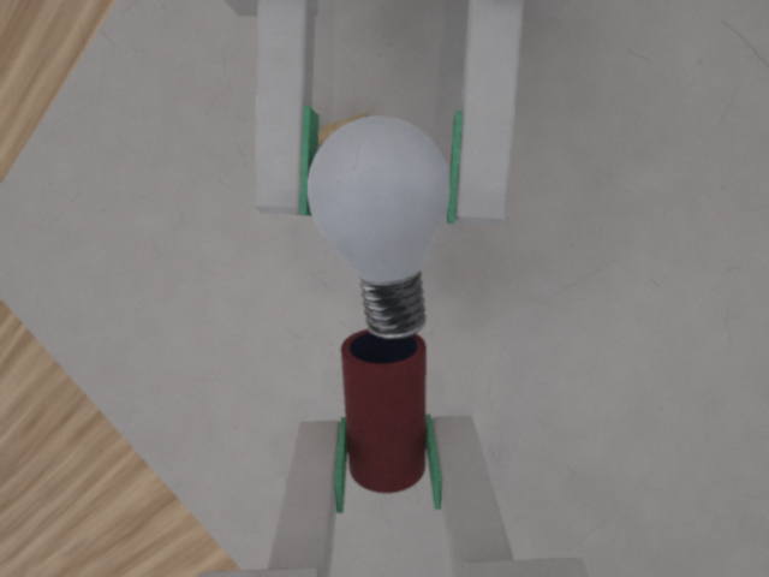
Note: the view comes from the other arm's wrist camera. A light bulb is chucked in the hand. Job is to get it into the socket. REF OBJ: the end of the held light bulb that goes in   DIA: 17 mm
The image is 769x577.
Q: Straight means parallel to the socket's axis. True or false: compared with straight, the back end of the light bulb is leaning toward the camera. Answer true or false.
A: true

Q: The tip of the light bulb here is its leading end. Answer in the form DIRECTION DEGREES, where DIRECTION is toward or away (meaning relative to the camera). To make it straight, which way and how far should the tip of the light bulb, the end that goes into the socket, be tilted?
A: toward 2

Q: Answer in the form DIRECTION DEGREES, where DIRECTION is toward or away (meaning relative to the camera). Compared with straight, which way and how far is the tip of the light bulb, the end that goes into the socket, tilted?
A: away 2

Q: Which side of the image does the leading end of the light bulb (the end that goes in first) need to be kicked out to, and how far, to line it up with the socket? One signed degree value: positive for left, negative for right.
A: 6°

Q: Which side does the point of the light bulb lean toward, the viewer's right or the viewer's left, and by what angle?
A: The viewer's right, 6°

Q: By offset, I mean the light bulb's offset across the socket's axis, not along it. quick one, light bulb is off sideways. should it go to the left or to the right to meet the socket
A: to the left

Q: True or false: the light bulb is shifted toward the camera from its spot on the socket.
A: False

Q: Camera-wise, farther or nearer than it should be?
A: Farther
